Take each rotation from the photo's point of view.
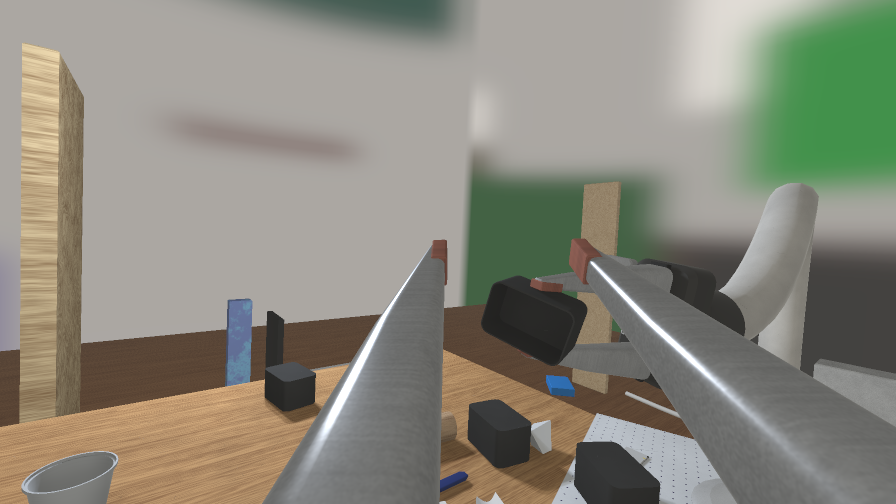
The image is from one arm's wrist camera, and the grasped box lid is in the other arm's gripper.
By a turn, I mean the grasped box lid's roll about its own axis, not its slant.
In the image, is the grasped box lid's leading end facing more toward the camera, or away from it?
toward
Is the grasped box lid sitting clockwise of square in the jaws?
yes
